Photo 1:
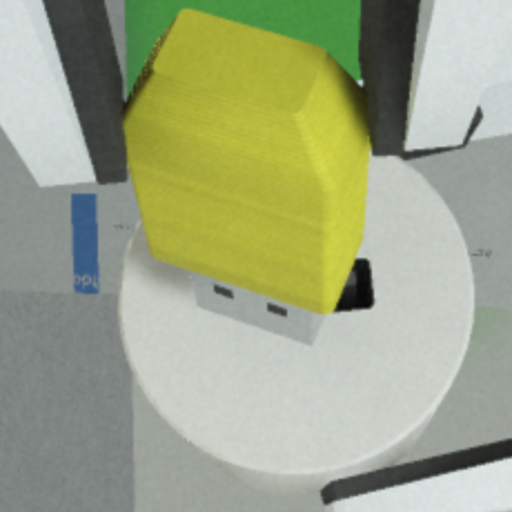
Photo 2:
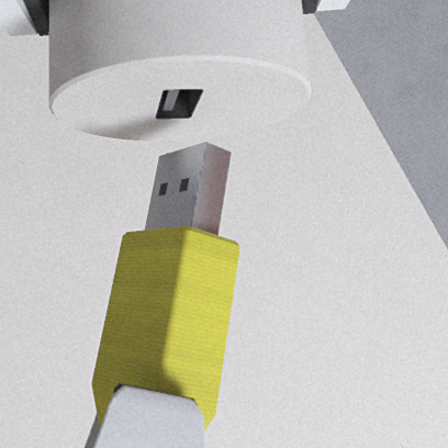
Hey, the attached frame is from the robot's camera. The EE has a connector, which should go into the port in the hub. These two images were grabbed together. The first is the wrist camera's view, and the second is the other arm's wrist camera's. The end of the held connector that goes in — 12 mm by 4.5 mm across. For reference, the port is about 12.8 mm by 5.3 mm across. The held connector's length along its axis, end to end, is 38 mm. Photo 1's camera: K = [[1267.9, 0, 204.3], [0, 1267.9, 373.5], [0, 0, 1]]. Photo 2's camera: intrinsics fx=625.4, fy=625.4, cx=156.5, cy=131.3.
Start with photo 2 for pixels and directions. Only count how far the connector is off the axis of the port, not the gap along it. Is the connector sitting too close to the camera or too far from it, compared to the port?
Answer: Too far
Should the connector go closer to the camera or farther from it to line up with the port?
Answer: Closer
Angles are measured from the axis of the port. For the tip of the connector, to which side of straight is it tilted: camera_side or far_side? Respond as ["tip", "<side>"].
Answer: ["tip", "far_side"]
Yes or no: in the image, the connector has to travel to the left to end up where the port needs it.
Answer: Yes
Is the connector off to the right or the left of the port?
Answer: It's off to the right.
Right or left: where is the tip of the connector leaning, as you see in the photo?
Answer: right
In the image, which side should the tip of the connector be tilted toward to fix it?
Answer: Left
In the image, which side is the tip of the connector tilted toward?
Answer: Right
